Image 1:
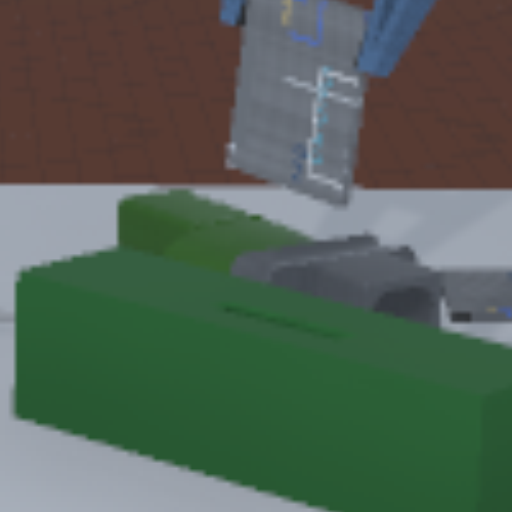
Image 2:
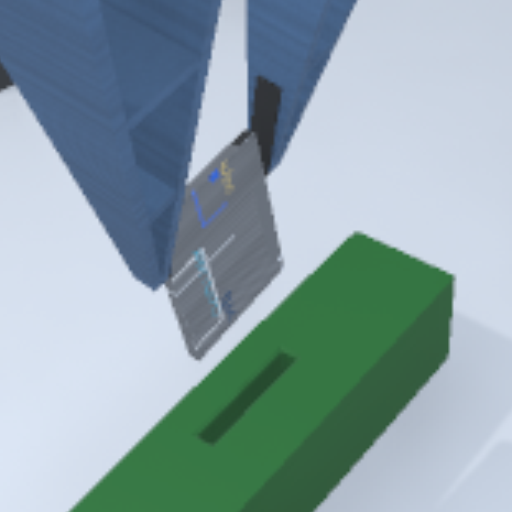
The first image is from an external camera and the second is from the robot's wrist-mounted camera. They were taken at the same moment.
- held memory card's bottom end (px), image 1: (287, 186)
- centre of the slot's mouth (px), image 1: (282, 320)
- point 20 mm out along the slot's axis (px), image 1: (287, 199)
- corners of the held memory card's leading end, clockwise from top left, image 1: (226, 165), (235, 163), (348, 207), (340, 209)
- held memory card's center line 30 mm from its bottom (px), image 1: (311, 5)
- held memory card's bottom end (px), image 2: (238, 311)
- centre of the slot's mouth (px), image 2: (248, 394)
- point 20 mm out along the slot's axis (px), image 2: (237, 320)
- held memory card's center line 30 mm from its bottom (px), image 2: (204, 186)
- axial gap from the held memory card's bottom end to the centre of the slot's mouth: 22.0 mm
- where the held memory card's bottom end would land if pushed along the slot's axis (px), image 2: (249, 393)
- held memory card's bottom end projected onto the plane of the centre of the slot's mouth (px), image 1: (281, 319)
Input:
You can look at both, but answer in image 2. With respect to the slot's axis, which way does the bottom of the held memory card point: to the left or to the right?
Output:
right
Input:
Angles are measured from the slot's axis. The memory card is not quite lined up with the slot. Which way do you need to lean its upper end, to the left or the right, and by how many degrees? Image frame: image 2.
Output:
To the right, 4.5°
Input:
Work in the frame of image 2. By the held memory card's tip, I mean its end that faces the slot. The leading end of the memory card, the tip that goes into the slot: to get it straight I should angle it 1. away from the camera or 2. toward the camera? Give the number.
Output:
2
